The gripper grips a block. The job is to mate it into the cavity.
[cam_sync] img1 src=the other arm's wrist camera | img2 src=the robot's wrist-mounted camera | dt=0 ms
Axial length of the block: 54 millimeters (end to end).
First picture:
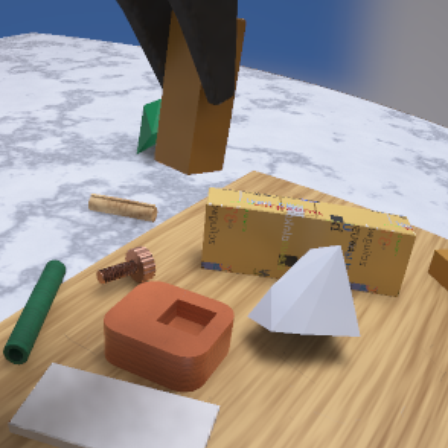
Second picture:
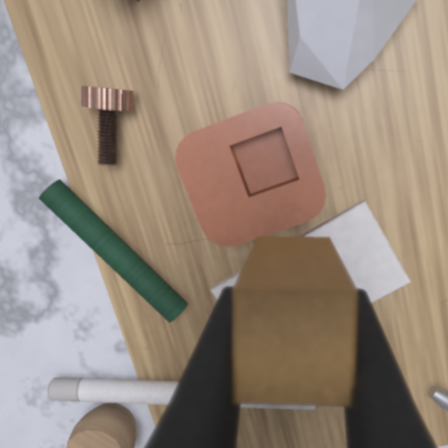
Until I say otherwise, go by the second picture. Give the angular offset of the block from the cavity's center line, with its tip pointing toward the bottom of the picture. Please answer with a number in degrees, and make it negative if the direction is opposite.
6.5
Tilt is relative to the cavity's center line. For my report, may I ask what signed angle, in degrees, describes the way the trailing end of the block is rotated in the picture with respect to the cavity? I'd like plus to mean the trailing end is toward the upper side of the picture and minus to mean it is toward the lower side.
+6.5°
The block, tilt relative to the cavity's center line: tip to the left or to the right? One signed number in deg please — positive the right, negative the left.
-0.5
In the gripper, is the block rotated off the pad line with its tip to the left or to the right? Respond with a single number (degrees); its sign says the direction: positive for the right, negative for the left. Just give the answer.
-0.5
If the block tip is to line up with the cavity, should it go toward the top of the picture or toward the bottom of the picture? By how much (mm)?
Up, 16.7 mm
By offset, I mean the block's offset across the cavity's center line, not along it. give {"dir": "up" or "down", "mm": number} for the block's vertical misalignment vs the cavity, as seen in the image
{"dir": "down", "mm": 16.7}
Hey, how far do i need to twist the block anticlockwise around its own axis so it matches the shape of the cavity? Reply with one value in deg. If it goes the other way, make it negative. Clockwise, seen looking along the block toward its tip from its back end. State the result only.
19.8
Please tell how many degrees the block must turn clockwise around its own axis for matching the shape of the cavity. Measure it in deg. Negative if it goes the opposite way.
-19.8
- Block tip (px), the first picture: (188, 165)
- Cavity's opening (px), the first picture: (187, 316)
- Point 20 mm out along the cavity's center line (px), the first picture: (190, 278)
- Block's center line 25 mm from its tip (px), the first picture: (198, 96)
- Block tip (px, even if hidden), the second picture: (292, 271)
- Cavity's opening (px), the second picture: (264, 162)
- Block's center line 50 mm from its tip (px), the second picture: (293, 340)
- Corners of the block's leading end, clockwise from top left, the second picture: (260, 238), (327, 238), (325, 303), (259, 302)
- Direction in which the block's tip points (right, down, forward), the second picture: [0.05, -0.19, 0.98]
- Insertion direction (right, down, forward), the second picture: [0.06, -0.30, 0.95]
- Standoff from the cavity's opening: 78.6 mm
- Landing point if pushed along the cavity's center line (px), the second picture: (294, 207)
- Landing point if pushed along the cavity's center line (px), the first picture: (176, 343)
